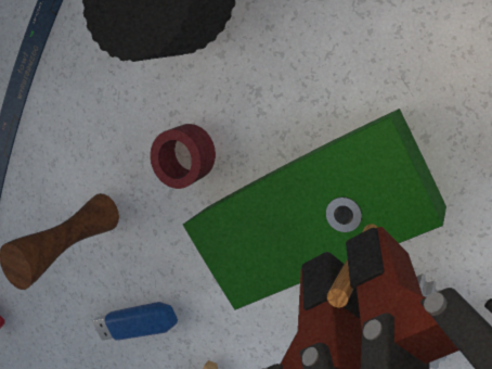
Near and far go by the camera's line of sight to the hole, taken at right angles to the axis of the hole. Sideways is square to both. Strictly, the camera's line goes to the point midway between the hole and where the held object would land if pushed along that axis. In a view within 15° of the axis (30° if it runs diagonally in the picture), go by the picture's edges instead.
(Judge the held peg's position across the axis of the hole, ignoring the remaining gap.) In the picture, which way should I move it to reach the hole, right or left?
left
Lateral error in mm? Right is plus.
10.6 mm
